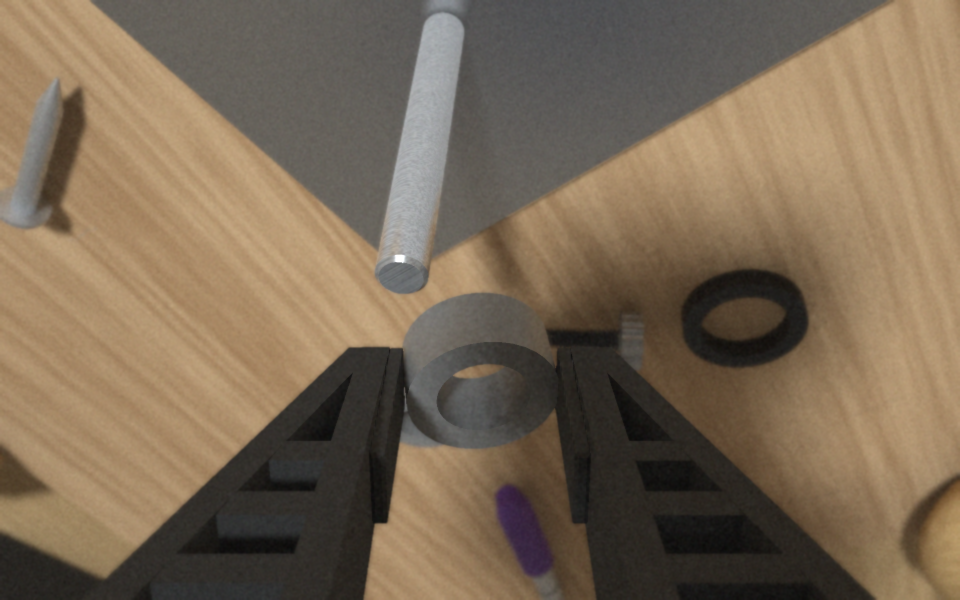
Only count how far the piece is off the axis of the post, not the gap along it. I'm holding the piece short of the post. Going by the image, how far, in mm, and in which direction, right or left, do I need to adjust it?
9.8 mm, left
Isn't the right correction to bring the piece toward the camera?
Yes
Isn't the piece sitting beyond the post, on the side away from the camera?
Yes
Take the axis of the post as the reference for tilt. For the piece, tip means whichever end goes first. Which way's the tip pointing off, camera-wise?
Away from the camera.
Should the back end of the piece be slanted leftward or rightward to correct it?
It should be slanted leftward.
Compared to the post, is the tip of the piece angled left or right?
Left.
